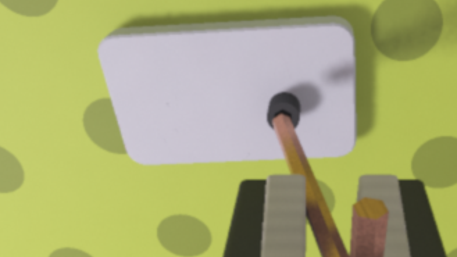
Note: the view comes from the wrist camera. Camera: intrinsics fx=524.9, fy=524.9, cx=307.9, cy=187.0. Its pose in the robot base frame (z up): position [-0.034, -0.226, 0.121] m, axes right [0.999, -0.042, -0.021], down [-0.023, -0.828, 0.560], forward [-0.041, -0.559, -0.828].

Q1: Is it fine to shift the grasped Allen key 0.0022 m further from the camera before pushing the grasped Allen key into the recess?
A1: No. Tilt the grasped Allen key's back end 15° to the left, pivoting on its tip. Roll it 3° anticlockwise, as seen from its back end. Then make that move, and slide it straight in.

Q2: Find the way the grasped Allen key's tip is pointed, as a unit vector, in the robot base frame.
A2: [-0.25, 0.05, -0.97]

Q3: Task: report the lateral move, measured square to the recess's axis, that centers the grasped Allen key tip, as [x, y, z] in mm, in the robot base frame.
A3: [-0.1, -2.3, 0.0]

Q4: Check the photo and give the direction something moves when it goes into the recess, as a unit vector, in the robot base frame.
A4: [0.00, 0.00, -1.00]
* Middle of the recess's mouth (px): [283, 118]
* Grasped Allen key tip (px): [281, 122]
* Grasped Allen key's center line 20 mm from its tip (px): [301, 173]
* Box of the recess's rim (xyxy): [274, 109, 291, 126]
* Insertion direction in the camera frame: [0.02, -0.56, 0.83]
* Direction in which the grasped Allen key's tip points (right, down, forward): [-0.23, -0.58, 0.78]
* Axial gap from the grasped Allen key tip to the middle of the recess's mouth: 0.0065 m
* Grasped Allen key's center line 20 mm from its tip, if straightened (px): [274, 171]
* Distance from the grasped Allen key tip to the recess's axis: 0.0023 m
